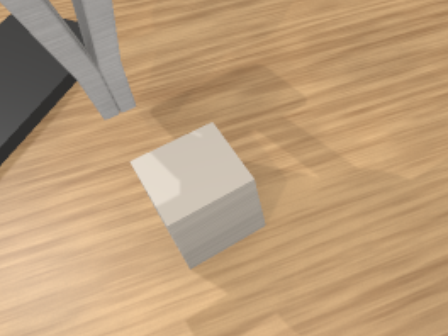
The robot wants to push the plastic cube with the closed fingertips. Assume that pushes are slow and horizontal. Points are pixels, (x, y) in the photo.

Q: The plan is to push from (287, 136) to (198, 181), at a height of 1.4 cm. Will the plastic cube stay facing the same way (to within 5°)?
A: No.
